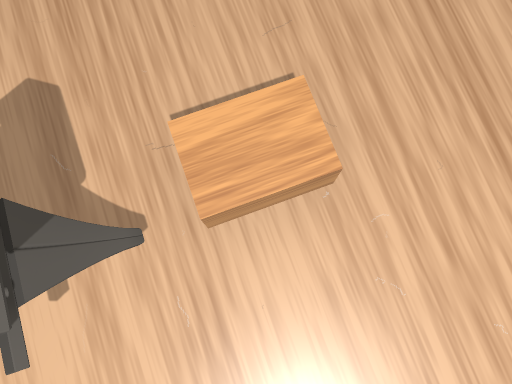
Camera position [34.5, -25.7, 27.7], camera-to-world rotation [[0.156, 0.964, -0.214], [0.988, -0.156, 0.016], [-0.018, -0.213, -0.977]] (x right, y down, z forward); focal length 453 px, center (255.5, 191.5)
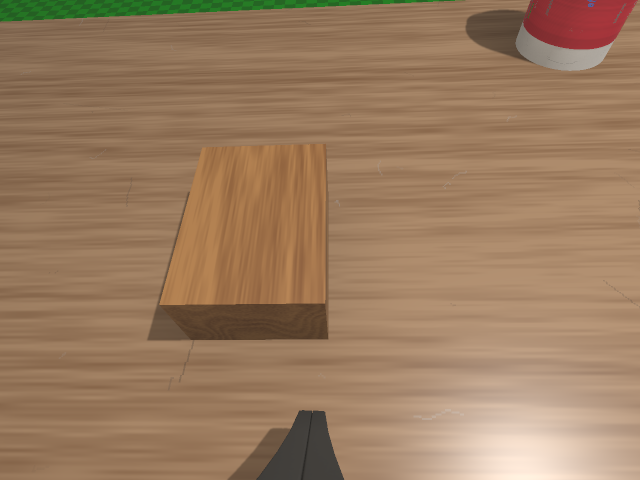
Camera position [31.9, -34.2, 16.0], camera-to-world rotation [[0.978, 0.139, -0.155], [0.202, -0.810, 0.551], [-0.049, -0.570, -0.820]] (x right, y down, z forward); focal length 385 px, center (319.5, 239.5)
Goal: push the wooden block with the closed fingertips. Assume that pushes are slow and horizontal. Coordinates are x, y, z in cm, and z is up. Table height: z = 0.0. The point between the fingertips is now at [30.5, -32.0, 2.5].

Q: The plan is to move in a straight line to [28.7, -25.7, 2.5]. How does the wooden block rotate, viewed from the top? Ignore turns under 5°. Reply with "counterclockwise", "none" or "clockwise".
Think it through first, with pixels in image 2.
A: The push goes from [312, 416] to [302, 247].
In image 2, it goes mostly up.
The center of mass is at [261, 237]. Projected to the push's height, it's at [258, 227].
The push's line passes right of the center of mass.
Pushing up, right of the center of mass, turns it counterclockwise.
Answer: counterclockwise
